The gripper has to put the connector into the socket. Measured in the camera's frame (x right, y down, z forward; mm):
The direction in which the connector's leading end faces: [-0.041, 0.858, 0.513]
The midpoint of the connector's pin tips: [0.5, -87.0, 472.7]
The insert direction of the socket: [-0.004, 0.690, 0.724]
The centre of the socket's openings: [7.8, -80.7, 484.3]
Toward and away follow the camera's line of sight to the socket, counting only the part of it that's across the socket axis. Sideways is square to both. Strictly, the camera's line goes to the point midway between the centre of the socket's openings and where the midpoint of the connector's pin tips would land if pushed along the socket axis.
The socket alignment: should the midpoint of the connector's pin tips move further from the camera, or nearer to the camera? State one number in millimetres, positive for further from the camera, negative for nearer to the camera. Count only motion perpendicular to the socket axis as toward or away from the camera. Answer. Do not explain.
3.5
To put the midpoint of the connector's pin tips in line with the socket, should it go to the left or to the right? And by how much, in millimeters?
right, 7.3 mm
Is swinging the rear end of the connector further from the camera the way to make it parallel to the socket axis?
no
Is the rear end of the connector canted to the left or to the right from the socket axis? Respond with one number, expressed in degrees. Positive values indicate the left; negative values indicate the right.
-1.9
